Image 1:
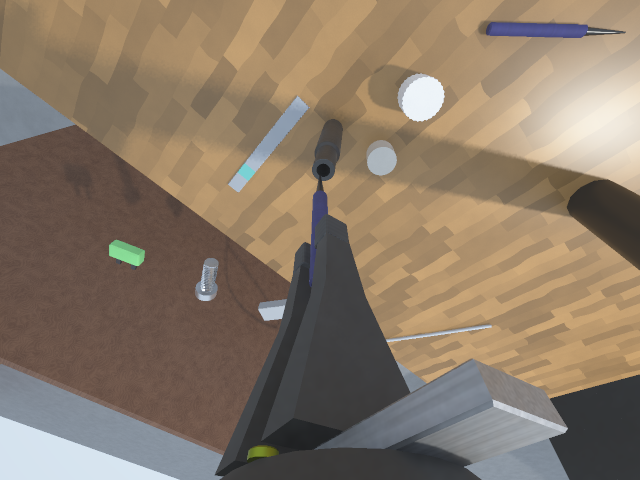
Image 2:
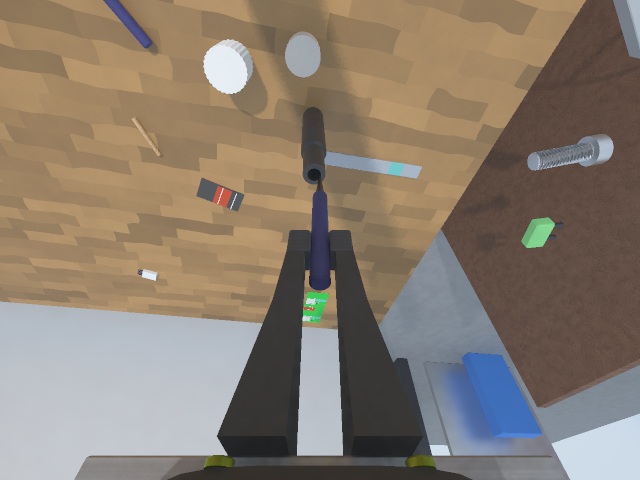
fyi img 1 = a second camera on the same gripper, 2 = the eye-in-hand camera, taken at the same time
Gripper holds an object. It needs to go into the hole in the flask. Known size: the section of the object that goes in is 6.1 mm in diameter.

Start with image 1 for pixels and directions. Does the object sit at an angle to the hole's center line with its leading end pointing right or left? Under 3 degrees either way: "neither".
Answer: left
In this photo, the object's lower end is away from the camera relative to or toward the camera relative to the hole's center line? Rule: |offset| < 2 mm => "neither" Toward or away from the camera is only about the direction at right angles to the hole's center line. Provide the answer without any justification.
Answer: away
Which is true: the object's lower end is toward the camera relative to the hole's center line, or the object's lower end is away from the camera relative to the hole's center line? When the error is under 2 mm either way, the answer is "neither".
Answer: away
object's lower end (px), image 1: (320, 175)
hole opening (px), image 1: (323, 170)
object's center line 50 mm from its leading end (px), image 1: (320, 212)
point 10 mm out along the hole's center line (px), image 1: (322, 175)
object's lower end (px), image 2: (319, 175)
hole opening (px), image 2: (314, 174)
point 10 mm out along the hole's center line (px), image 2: (314, 182)
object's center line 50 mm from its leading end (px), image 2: (319, 212)
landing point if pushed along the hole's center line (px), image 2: (319, 174)
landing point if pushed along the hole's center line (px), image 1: (320, 175)
